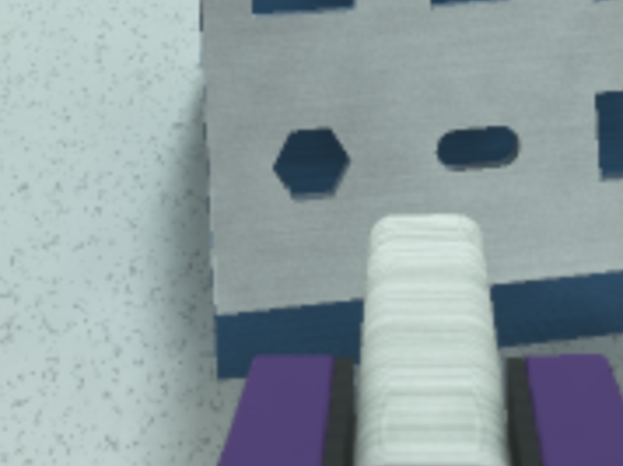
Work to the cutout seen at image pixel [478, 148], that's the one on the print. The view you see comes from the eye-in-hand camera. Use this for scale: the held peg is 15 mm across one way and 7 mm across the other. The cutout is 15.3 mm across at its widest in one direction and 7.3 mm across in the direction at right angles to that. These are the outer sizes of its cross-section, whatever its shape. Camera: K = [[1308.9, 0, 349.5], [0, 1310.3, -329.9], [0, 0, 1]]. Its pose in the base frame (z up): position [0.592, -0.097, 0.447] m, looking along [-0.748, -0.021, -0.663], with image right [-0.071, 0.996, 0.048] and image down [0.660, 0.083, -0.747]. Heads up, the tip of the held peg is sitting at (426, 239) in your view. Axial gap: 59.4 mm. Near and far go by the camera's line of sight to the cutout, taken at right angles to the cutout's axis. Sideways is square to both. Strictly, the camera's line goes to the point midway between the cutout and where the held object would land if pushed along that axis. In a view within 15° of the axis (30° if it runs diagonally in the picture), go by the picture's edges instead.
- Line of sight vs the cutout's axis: 21 deg
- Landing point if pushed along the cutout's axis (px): (365, 111)
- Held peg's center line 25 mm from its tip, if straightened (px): (465, 322)
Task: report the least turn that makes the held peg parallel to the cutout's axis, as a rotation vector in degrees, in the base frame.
[-6, -3, 7]
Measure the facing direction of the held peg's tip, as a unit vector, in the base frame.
[-0.74, 0.03, -0.67]
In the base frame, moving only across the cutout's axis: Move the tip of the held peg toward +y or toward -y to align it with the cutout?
+y
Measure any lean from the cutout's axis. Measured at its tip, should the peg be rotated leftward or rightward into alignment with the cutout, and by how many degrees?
Leftward, 9°
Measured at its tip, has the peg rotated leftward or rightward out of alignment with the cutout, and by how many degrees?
Rightward, 9°
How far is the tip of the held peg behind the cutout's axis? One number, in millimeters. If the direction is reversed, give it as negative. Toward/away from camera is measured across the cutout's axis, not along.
-16.7
